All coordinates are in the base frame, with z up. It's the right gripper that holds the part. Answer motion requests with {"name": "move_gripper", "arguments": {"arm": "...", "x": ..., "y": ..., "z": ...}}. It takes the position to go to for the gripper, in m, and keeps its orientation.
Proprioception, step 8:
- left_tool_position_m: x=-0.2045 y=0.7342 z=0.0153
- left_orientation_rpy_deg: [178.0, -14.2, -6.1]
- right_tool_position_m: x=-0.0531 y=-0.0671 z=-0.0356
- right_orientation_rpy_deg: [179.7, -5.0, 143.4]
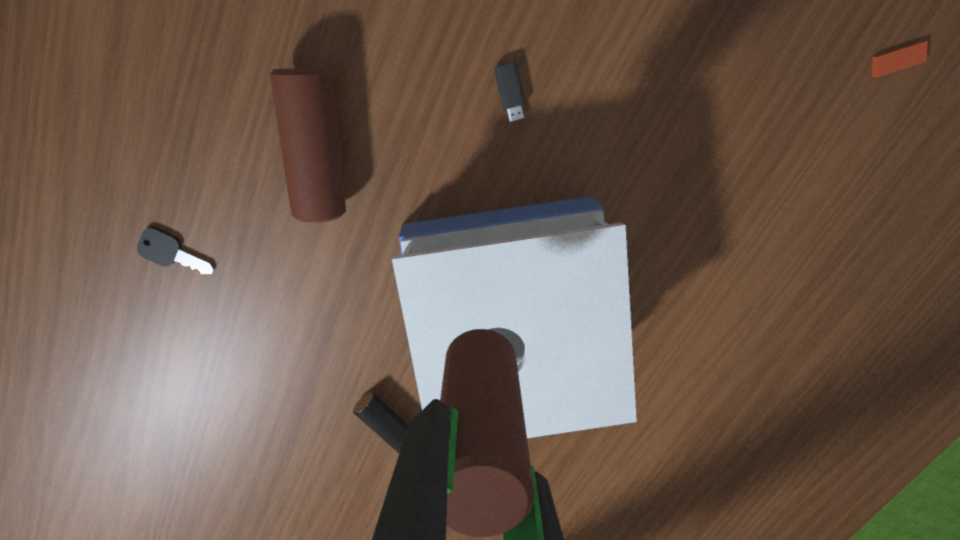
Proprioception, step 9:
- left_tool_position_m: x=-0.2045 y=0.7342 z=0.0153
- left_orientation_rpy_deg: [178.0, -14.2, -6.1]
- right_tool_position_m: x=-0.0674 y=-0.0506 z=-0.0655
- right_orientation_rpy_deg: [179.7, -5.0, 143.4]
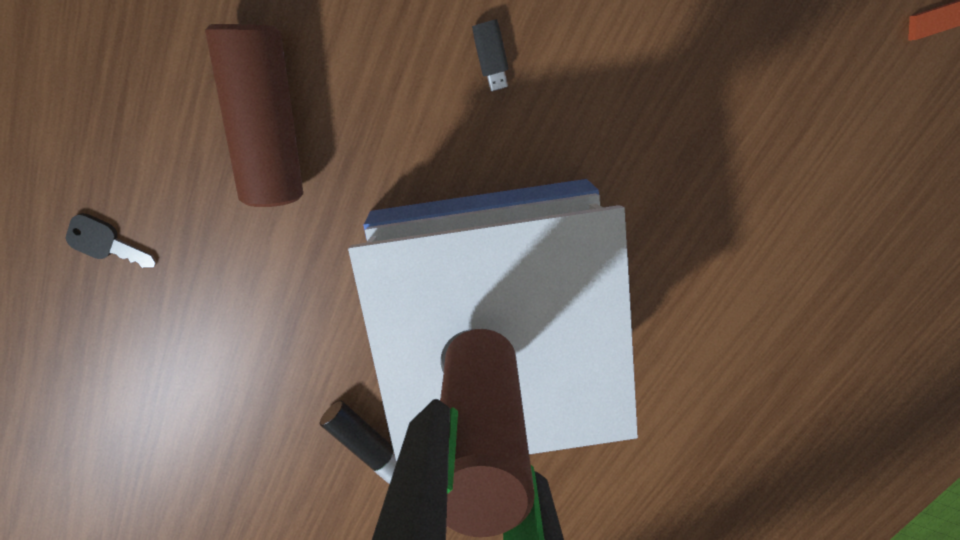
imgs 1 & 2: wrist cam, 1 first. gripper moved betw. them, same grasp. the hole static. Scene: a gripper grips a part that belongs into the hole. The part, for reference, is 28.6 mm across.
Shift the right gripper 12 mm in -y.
{"name": "move_gripper", "arguments": {"arm": "right", "x": -0.0674, "y": -0.0626, "z": -0.0655}}
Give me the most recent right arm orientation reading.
[179.7, -5.0, 143.4]
